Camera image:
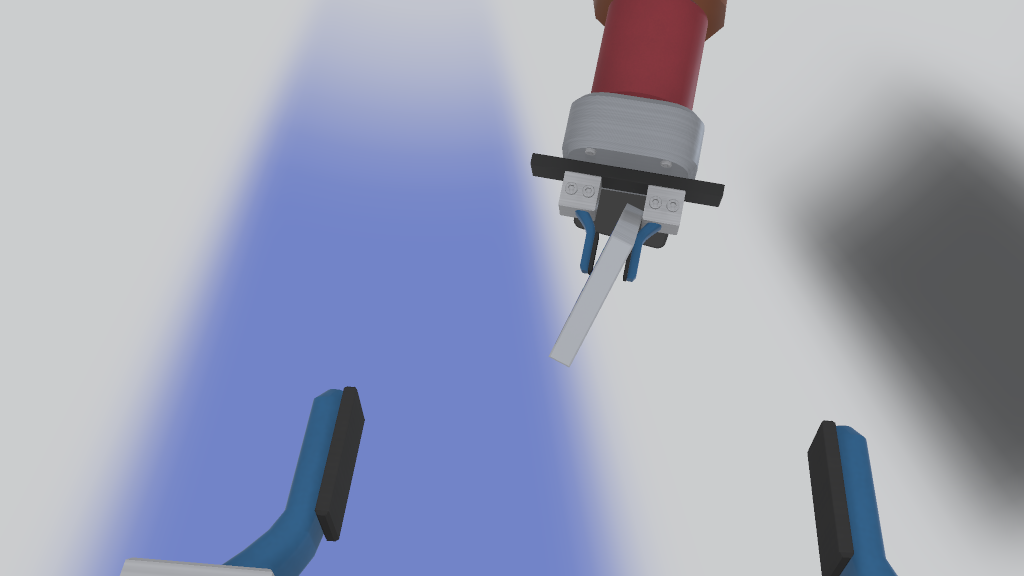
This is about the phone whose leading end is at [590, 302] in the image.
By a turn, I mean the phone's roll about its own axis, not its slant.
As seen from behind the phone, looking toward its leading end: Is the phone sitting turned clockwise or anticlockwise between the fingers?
Anticlockwise
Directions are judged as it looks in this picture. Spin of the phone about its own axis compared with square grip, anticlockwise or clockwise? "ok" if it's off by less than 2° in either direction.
Clockwise
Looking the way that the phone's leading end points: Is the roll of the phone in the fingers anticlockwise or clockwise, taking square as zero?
Anticlockwise
